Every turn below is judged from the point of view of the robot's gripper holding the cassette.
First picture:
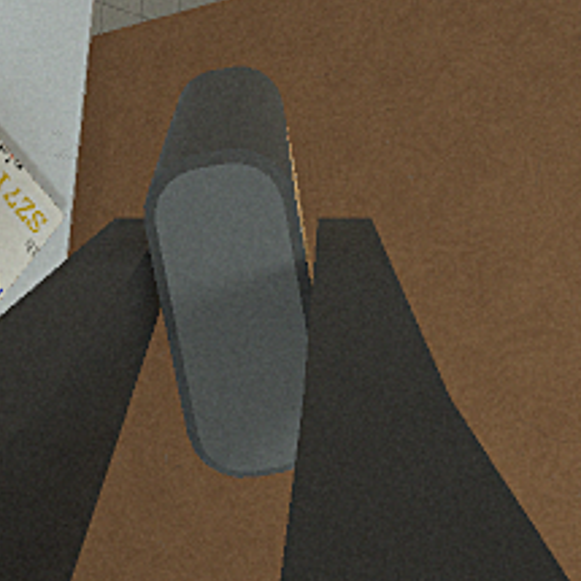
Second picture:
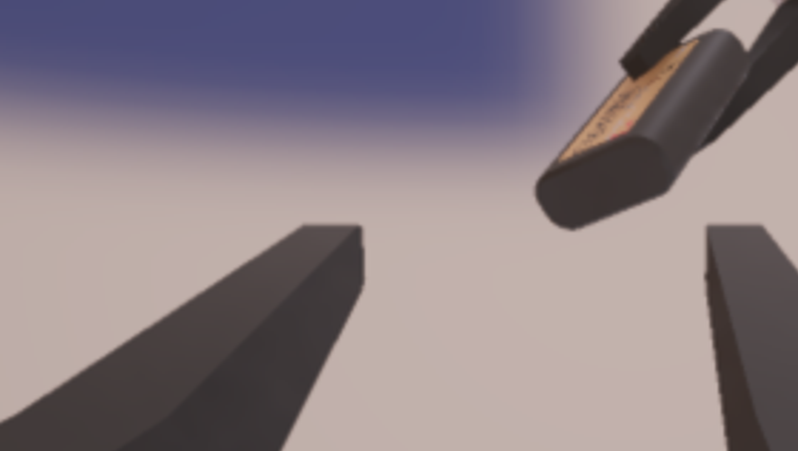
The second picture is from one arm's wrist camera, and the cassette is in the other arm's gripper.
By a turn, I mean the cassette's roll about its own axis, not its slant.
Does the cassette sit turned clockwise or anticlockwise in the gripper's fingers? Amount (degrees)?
9° anticlockwise
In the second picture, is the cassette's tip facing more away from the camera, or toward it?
Toward
